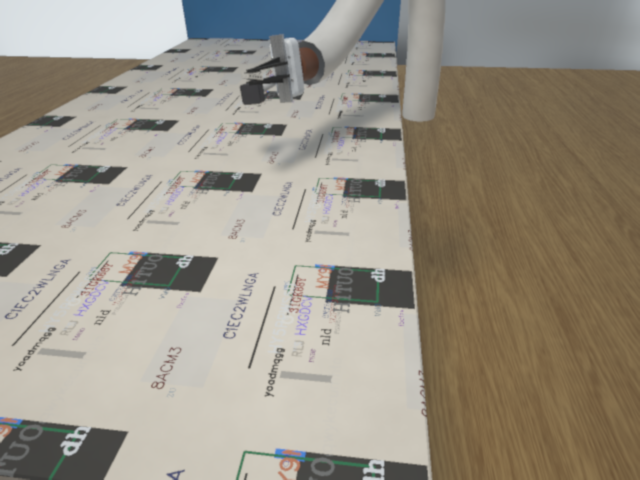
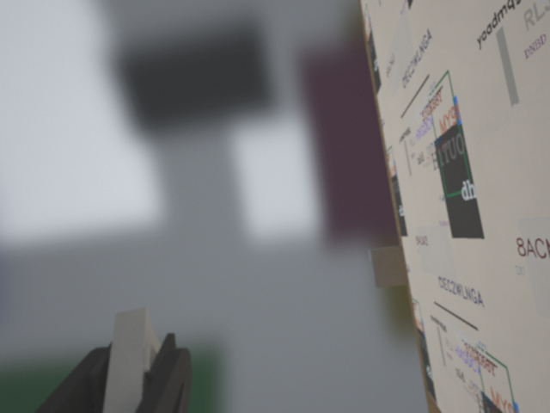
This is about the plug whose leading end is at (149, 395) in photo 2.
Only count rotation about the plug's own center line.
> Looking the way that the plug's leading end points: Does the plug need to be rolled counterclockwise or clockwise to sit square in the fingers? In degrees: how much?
15 degrees clockwise

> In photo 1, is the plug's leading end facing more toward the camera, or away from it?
Toward

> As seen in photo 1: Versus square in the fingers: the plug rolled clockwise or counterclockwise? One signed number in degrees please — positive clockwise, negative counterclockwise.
15

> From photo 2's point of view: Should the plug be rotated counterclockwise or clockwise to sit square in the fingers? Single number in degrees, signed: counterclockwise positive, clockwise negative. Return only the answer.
-15

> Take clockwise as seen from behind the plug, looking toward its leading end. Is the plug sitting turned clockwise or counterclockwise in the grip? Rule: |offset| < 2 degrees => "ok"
Counterclockwise
